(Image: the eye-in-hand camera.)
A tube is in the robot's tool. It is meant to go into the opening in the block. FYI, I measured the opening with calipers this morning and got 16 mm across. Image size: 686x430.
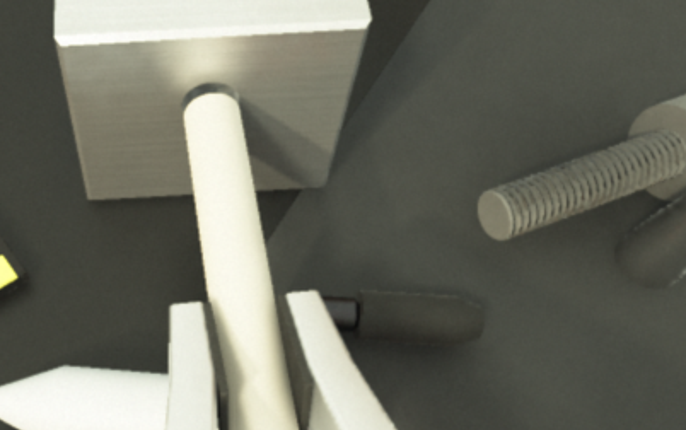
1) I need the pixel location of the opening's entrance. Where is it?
(210, 103)

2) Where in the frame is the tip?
(211, 114)

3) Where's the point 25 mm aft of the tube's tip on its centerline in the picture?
(223, 185)

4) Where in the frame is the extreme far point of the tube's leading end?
(213, 133)

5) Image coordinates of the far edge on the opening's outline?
(212, 123)

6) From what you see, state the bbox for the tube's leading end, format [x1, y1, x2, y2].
[184, 93, 239, 134]

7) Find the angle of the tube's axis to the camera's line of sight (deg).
46

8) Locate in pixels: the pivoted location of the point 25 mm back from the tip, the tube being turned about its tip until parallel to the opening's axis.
(219, 188)

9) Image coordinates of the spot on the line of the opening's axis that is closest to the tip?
(211, 113)

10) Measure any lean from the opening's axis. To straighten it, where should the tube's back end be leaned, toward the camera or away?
It should be leaned away from the camera.

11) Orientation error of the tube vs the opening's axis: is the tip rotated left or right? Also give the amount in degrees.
3 degrees left
